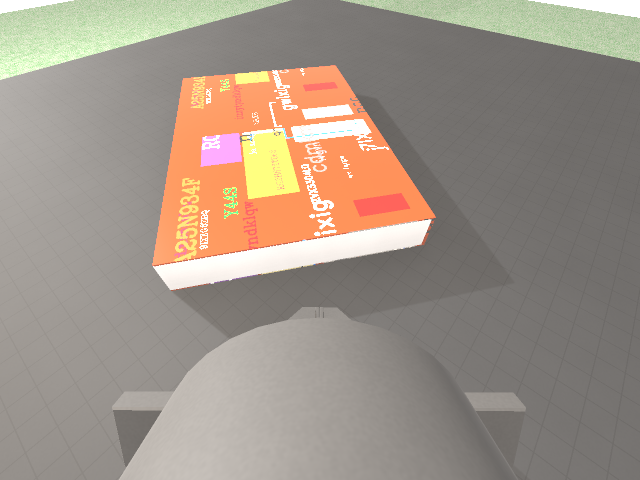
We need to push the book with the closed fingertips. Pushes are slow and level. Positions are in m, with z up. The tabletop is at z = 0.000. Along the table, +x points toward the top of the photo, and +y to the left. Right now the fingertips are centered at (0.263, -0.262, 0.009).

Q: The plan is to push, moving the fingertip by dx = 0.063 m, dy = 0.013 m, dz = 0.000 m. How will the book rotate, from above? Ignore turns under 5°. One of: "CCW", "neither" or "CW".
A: neither
